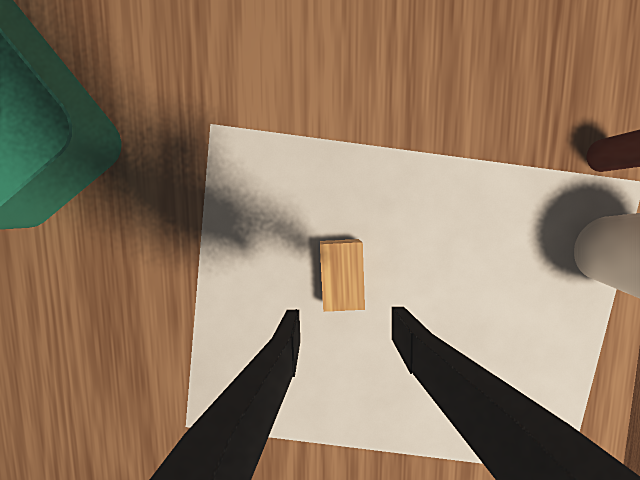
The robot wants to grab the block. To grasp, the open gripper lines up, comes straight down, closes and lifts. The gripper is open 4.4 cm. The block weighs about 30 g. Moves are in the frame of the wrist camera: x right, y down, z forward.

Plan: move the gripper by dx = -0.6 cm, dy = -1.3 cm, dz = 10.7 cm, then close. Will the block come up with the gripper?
No

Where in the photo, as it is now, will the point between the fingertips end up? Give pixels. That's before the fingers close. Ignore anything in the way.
(327, 271)
